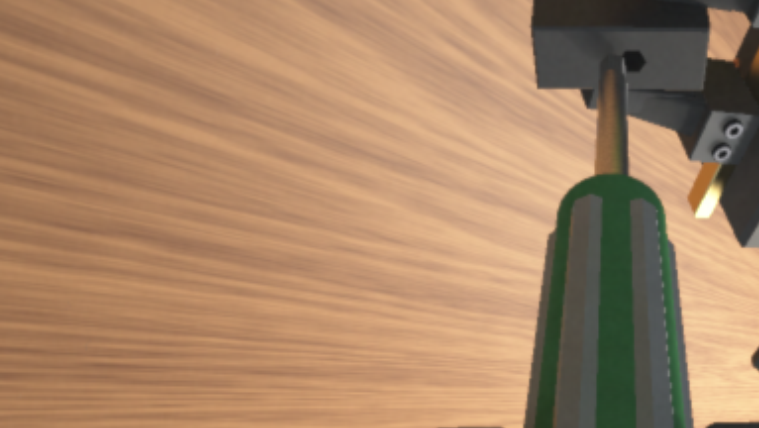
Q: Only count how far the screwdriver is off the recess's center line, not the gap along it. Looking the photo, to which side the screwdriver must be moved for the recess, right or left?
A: Right
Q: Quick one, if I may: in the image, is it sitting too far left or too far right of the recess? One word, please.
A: left
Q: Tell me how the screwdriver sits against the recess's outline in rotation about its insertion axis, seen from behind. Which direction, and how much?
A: Clockwise, 13 degrees
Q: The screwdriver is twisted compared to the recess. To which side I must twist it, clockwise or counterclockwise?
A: Counterclockwise
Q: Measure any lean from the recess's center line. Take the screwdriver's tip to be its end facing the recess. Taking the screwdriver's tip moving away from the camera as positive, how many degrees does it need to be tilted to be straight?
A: -14°
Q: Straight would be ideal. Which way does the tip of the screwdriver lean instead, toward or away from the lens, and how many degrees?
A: Away from the lens, 14°
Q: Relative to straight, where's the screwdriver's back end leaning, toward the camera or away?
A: It's leaning toward the camera.
